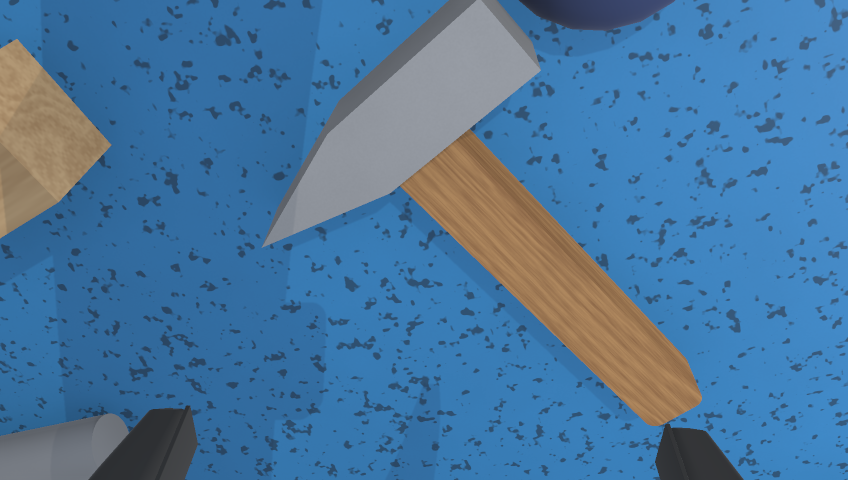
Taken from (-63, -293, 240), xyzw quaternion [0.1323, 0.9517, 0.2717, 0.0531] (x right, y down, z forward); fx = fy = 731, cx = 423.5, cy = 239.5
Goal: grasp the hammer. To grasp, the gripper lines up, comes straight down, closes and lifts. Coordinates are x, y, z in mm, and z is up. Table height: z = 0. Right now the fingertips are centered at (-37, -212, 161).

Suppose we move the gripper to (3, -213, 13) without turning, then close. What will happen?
A finger hits the hammer on the way in.

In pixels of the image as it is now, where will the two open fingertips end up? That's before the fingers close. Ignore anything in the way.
(213, 114) and (429, 121)

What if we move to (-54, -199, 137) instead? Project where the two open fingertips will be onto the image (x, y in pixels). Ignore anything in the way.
(342, 360) and (729, 374)

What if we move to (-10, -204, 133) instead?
(130, 371) and (493, 385)

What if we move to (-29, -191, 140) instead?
(232, 426) and (602, 441)

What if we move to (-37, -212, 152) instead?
(210, 385) and (646, 402)

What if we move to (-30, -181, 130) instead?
(270, 419) and (608, 432)

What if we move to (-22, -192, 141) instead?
(197, 431) and (567, 445)

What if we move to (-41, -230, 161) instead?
(163, 331) and (673, 350)
